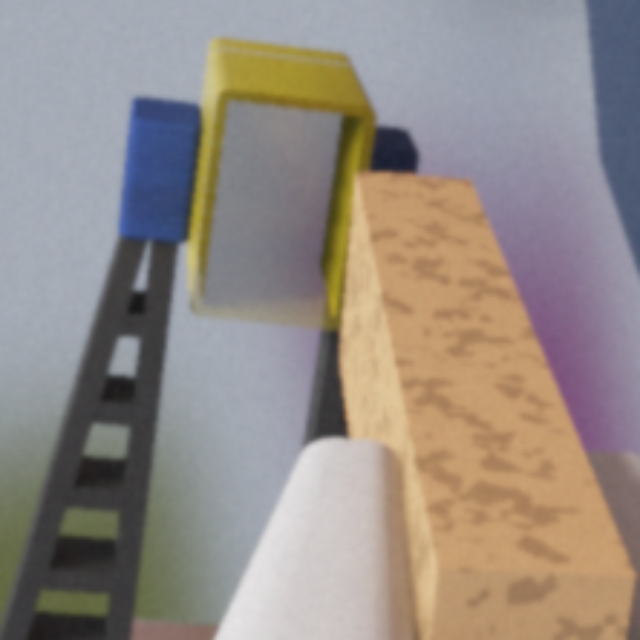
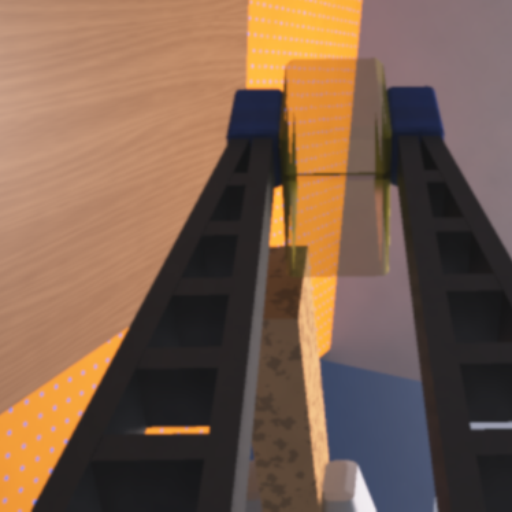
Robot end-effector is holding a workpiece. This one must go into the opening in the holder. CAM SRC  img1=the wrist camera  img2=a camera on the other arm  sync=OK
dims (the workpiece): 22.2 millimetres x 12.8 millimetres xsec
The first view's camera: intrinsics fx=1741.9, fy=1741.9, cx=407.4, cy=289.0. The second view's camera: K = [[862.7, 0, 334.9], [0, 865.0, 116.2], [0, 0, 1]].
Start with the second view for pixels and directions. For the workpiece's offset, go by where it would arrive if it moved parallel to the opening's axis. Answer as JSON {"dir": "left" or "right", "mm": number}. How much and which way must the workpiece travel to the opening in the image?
{"dir": "right", "mm": 13.3}

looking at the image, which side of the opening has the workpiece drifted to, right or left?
left

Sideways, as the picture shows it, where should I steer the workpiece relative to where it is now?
Further right

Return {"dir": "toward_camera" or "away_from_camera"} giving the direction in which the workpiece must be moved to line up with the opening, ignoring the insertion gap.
{"dir": "away_from_camera"}

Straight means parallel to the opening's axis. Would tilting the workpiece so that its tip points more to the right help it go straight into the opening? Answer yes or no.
yes
